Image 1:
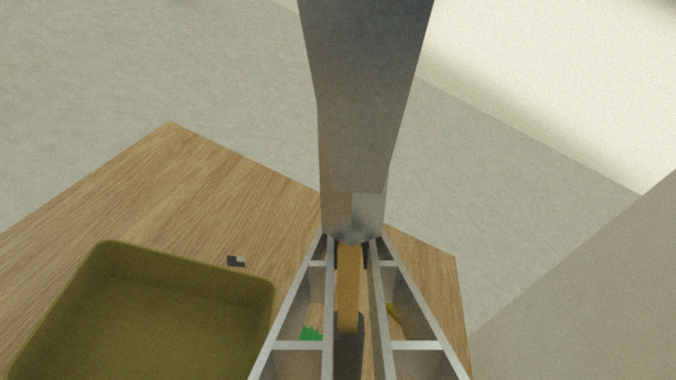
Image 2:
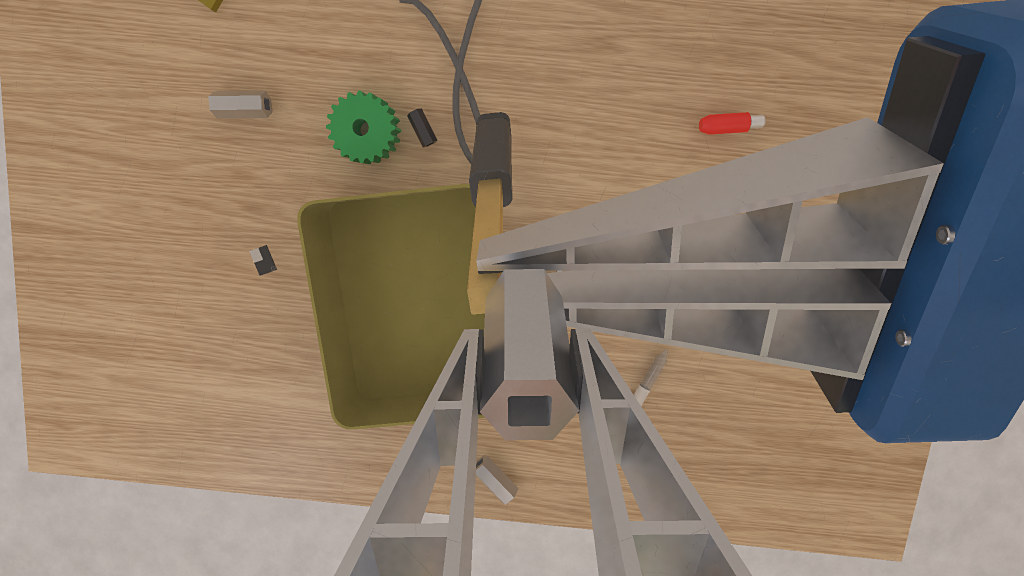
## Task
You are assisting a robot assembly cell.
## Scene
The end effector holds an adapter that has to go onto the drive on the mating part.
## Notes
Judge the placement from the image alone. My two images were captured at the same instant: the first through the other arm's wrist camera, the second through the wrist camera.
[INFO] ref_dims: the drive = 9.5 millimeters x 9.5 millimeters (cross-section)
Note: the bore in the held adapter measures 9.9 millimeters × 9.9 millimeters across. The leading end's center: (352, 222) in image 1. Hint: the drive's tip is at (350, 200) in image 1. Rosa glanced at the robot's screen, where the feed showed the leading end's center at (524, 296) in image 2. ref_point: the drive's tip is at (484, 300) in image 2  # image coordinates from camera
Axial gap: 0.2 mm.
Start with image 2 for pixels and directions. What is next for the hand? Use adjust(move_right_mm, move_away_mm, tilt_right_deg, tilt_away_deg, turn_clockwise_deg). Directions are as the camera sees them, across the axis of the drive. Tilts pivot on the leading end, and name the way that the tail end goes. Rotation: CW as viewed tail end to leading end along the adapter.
adjust(-11.7, 1.6, 0, 0, -5)
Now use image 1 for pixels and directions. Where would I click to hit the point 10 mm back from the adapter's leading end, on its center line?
(353, 199)
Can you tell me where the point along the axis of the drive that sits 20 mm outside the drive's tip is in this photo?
(351, 153)
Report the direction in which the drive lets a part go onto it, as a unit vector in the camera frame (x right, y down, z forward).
[0.00, 0.79, 0.61]
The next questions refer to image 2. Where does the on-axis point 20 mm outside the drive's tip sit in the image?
(482, 344)
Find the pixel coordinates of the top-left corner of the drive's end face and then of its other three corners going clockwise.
(466, 288), (498, 286), (502, 312), (471, 314)
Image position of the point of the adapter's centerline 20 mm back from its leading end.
(526, 339)
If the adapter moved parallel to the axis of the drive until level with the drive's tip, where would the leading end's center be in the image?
(524, 296)
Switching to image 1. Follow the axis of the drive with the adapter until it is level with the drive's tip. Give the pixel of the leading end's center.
(352, 222)
